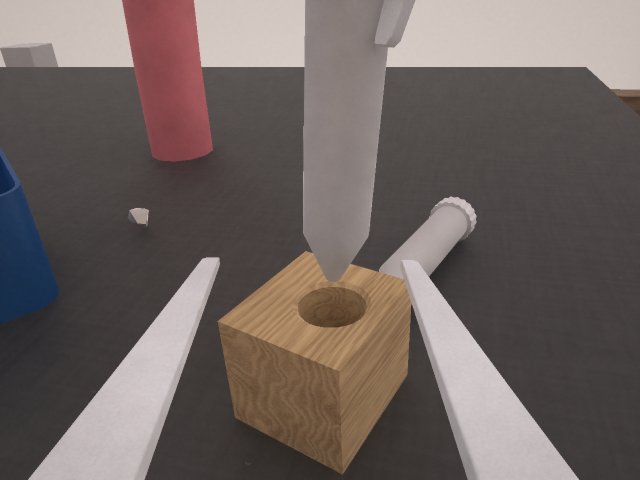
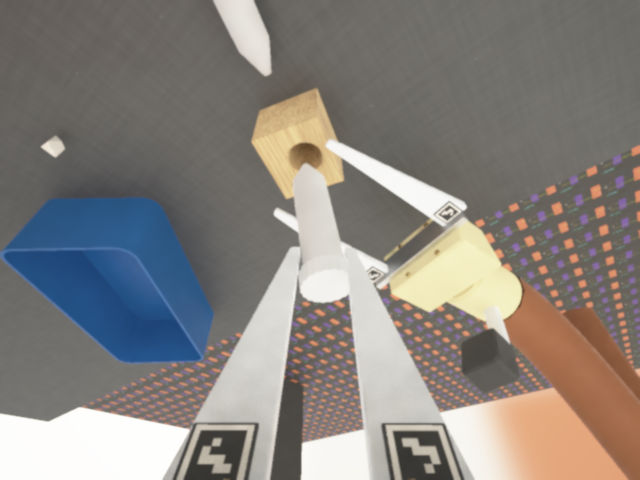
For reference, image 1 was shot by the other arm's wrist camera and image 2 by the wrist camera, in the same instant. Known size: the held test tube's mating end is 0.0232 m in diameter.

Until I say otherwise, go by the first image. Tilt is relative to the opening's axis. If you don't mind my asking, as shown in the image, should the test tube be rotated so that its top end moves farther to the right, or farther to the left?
Its top end should move 4° farther to the left.
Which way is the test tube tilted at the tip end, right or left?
Left
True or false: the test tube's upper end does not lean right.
false
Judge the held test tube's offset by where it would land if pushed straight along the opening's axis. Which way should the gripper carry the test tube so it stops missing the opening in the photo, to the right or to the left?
It should carry it to the left.
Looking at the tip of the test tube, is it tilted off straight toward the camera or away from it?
Away
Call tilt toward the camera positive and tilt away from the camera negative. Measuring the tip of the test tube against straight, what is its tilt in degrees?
-6°
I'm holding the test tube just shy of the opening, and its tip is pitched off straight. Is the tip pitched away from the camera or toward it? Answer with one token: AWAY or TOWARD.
AWAY
